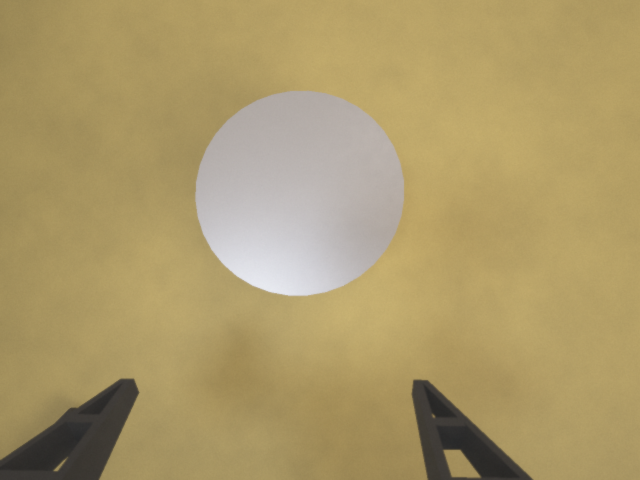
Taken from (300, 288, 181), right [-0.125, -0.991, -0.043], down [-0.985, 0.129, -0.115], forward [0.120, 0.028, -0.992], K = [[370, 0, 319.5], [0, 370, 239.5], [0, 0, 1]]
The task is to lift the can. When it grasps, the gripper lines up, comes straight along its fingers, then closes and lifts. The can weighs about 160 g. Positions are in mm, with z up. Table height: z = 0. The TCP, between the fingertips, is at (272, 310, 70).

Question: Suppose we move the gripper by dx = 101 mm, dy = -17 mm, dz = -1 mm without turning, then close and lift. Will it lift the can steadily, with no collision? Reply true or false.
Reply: false

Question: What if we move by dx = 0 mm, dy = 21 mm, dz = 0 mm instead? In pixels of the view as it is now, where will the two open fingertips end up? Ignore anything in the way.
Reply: (67, 393) and (339, 395)

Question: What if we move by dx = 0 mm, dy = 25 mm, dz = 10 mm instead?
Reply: (29, 405) and (325, 408)

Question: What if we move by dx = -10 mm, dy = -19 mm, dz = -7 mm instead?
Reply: (209, 404) and (475, 406)

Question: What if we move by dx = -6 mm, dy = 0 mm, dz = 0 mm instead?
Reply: (138, 406) and (415, 408)
